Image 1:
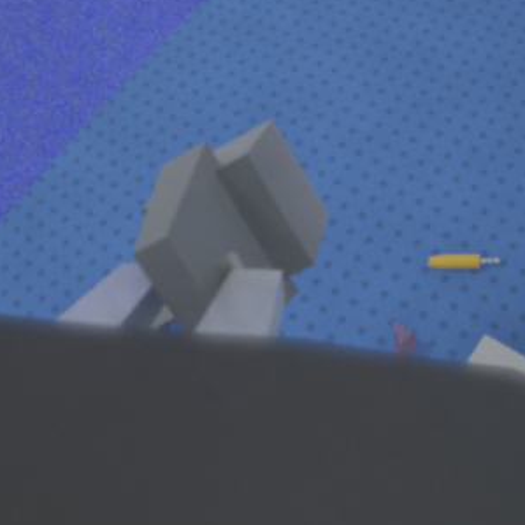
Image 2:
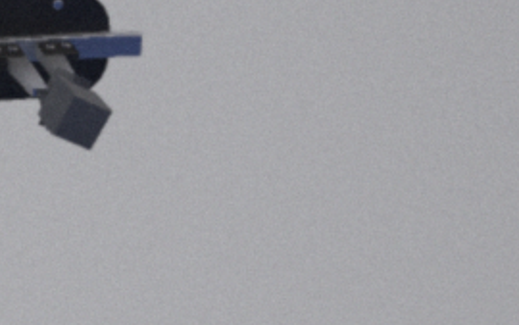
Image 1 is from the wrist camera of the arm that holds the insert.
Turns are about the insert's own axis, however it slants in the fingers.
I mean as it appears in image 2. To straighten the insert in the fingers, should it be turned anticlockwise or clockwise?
Anticlockwise
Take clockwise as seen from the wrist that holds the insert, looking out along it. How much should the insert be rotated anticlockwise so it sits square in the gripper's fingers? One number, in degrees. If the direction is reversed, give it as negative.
-28
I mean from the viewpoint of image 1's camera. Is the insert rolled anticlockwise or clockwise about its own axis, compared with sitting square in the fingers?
Anticlockwise
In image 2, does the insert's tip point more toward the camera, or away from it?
Toward
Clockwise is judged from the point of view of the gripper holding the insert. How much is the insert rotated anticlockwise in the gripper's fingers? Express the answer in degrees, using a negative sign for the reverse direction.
28
